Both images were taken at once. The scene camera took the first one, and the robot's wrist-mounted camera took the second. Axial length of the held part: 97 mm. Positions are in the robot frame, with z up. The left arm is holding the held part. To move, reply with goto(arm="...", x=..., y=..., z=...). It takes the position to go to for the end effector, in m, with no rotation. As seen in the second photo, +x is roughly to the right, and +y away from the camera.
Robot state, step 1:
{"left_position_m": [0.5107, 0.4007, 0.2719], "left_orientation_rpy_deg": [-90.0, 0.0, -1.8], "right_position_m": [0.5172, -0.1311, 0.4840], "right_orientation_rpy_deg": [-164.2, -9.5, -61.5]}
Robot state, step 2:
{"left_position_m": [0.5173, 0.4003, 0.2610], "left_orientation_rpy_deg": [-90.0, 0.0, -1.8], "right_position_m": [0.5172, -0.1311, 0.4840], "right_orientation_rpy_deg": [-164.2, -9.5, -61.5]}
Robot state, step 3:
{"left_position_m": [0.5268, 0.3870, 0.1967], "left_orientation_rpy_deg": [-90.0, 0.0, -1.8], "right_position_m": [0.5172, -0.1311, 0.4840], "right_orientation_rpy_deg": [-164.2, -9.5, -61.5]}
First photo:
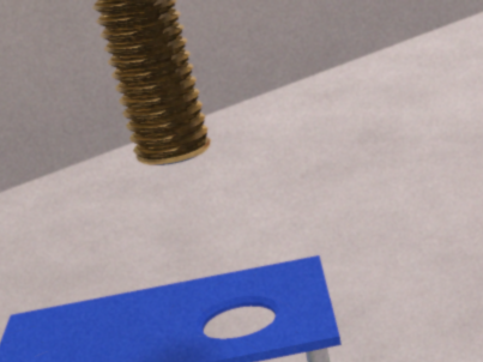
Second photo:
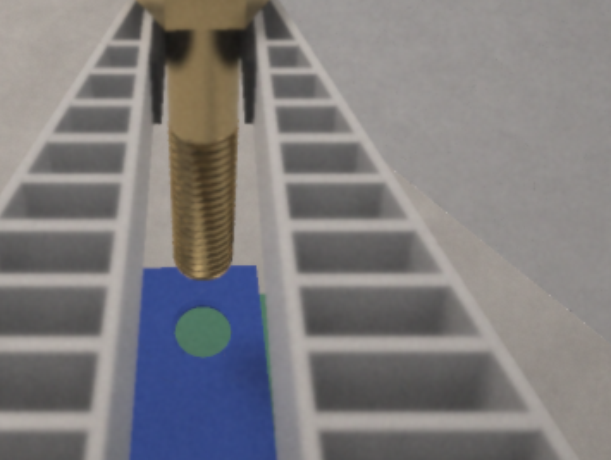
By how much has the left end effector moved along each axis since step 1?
[0.0161, -0.0137, -0.0752]
